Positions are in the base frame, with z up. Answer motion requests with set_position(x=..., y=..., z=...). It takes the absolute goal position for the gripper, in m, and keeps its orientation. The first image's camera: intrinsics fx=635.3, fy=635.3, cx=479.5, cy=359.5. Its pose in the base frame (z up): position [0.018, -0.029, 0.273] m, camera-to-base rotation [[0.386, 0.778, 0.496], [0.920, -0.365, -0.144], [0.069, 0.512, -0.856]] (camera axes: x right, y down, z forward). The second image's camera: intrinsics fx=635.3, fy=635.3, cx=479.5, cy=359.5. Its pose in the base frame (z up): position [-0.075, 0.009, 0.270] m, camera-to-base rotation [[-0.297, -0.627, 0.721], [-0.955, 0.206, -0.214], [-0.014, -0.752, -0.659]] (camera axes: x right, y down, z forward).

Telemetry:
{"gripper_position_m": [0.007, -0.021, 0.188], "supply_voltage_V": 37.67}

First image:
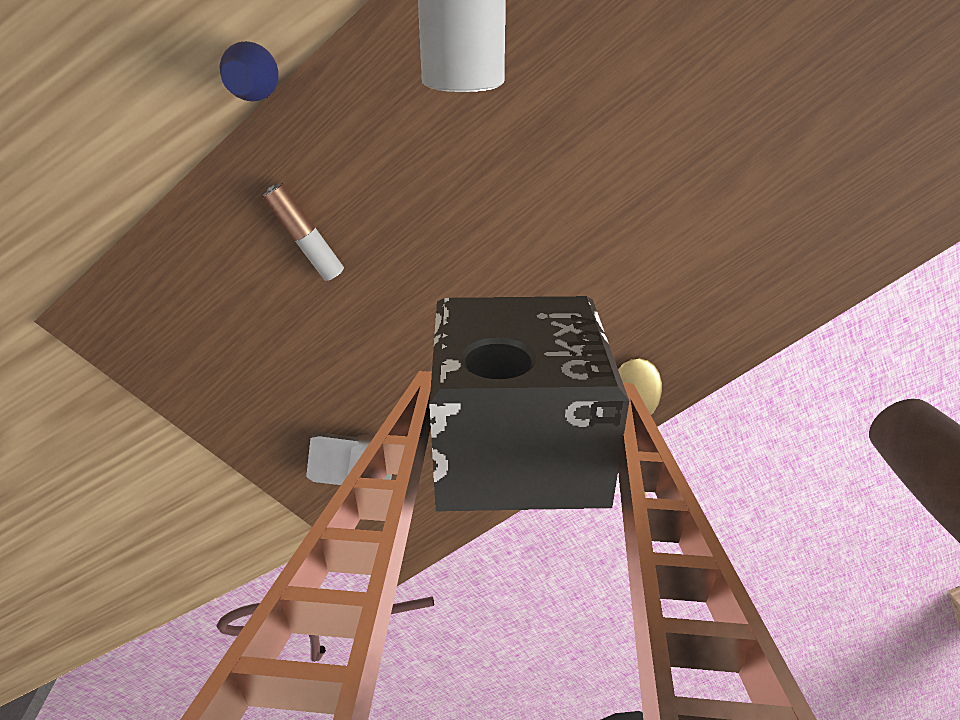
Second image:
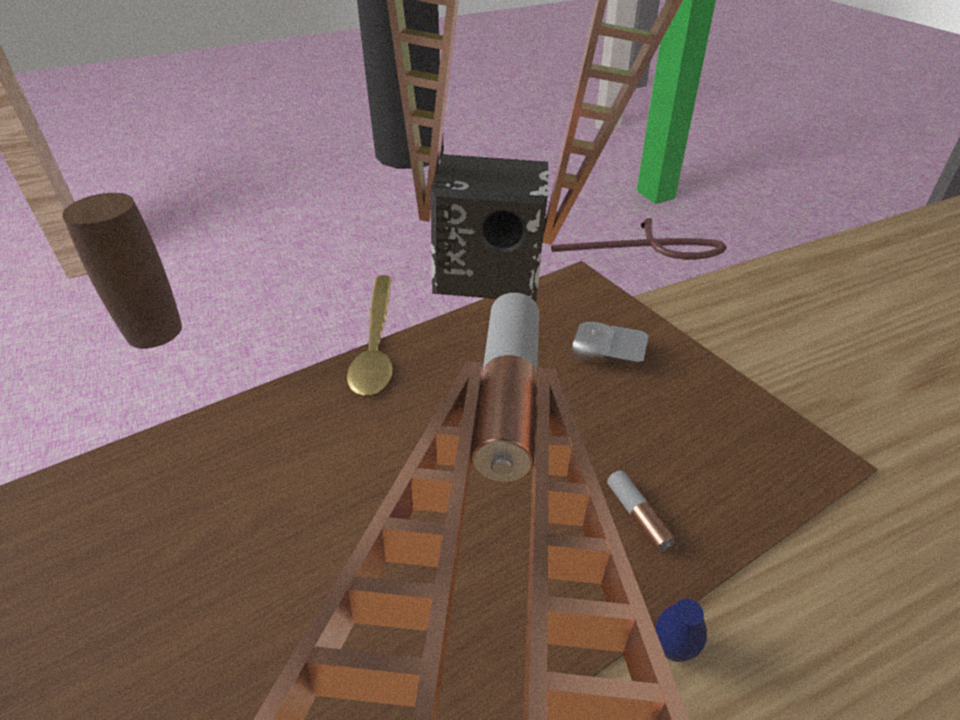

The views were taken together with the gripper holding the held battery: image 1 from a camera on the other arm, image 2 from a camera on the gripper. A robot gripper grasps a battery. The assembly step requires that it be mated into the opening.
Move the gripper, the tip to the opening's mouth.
set_position(x=0.050, y=-0.033, z=0.183)
